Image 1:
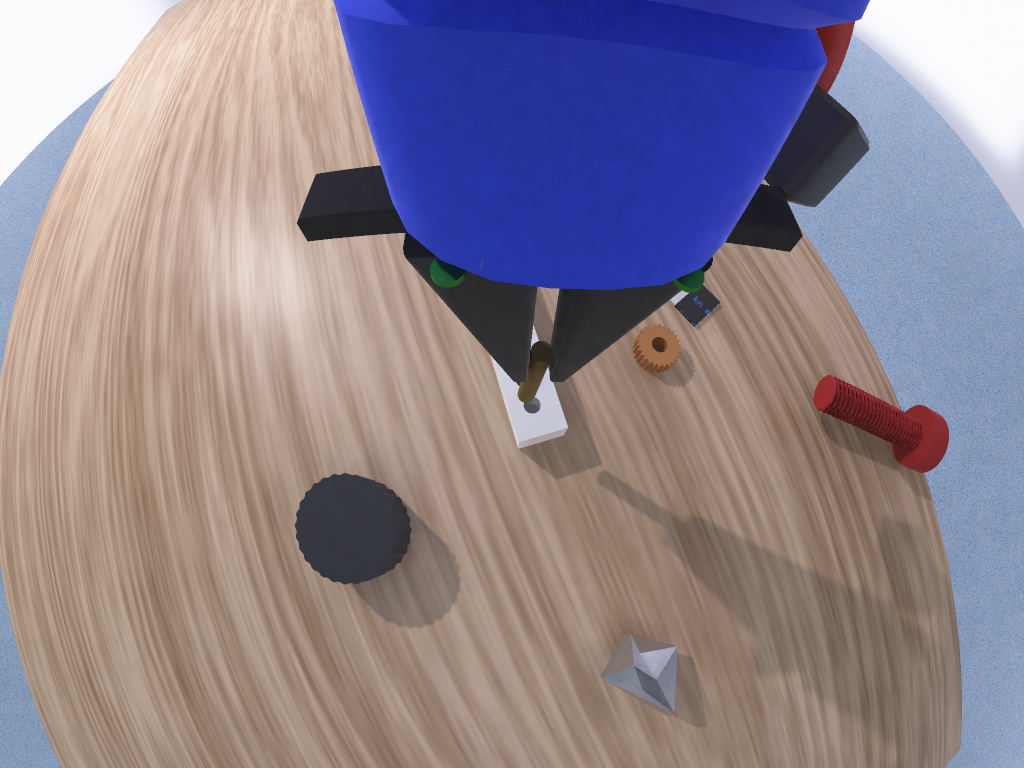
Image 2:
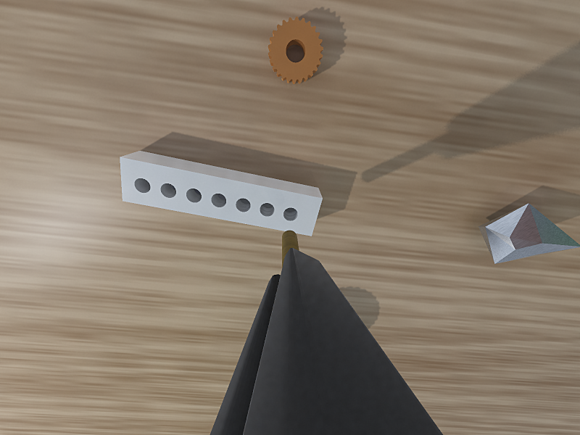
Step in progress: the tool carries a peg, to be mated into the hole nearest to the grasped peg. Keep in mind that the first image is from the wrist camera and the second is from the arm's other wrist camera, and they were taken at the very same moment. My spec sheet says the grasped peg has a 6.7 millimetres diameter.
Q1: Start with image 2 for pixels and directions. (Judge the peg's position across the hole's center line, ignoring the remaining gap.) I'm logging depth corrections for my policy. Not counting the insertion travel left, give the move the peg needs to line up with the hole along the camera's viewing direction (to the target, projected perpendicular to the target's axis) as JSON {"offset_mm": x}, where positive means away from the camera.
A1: {"offset_mm": -3.0}
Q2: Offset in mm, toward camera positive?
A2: -3.0 mm
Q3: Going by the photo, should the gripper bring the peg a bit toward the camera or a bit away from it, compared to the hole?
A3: A bit toward the camera, 3.0 mm.
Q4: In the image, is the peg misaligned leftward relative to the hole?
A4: Yes
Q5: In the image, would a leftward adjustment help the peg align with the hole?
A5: No
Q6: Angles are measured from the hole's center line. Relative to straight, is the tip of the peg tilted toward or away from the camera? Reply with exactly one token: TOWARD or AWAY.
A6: AWAY
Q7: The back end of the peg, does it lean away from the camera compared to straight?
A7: No
